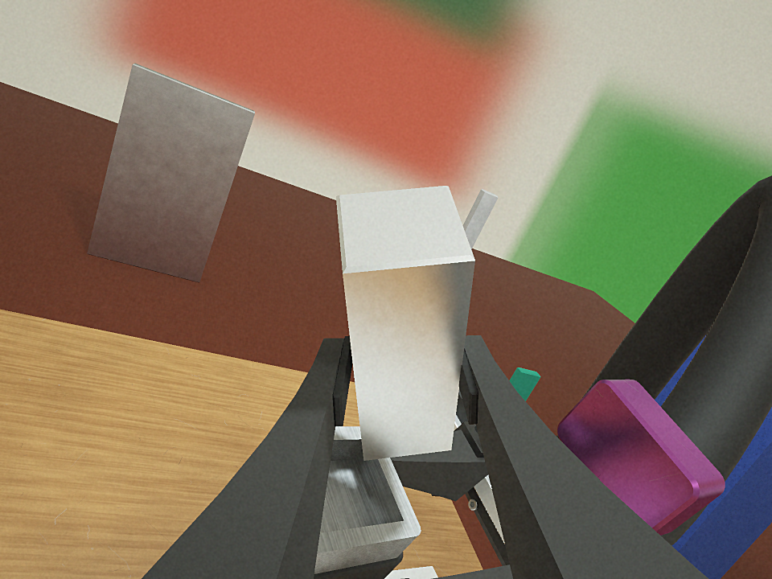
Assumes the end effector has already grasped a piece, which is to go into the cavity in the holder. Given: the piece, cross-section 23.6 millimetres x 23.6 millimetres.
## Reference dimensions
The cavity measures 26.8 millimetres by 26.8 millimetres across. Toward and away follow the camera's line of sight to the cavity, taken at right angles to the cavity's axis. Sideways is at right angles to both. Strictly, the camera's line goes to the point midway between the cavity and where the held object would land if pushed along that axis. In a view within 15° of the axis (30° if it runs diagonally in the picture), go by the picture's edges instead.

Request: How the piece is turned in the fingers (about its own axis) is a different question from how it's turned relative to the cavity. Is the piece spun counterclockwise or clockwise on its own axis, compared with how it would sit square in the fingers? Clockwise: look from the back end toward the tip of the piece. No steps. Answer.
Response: Counterclockwise
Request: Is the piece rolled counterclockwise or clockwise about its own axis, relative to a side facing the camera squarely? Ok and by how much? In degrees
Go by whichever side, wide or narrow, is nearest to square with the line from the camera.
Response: Counterclockwise, 7.6°
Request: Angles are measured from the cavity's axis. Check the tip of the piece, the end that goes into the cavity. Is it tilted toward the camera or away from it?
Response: Away from it
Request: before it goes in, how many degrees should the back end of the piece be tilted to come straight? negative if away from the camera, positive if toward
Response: -26.9°
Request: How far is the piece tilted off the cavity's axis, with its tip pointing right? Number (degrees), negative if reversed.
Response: 19.4
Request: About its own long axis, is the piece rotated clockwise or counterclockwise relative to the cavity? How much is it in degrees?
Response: Clockwise, 15.3°
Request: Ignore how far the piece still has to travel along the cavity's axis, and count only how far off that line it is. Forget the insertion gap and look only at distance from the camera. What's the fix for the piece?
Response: Move it toward the camera.
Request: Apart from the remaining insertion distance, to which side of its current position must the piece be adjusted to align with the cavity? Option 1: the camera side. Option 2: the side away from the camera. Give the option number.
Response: 1
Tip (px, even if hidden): x=401, y=418
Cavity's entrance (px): x=347, y=480
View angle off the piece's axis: 31.5°
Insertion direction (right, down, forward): [-0.48, 0.75, 0.46]
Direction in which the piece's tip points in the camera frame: [0.02, 0.71, 0.70]
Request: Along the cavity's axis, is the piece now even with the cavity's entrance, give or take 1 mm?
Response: No
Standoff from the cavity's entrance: 17.6 mm
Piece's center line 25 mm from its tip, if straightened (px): x=449, y=358
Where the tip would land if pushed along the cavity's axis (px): x=372, y=455
